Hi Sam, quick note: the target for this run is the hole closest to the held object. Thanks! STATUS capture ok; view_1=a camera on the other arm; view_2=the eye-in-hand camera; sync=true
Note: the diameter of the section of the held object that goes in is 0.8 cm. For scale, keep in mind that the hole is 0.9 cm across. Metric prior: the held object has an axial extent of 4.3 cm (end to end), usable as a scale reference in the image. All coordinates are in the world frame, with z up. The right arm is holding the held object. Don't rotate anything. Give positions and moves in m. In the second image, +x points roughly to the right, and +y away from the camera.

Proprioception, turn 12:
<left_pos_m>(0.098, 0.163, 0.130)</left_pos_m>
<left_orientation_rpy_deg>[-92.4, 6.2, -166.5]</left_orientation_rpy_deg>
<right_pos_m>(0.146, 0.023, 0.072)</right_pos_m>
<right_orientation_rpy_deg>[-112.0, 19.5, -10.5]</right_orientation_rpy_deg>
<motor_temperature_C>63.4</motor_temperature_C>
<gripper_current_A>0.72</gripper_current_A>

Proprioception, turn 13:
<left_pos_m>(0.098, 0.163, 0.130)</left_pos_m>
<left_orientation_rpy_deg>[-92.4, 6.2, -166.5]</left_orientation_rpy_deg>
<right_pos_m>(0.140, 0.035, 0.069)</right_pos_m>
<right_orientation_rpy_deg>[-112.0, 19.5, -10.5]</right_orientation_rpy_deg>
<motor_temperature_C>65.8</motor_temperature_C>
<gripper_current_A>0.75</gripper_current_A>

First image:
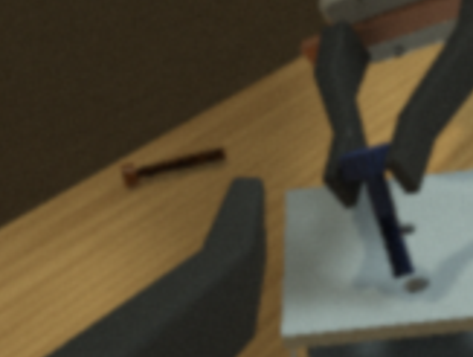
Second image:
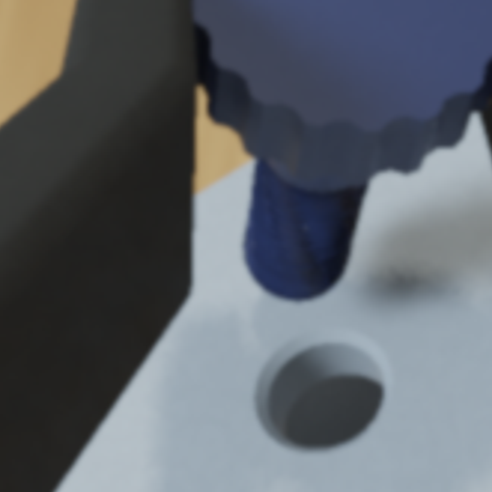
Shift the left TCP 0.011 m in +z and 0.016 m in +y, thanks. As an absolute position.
(0.098, 0.179, 0.141)
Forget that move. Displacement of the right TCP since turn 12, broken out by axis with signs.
(-0.006, 0.012, -0.003)
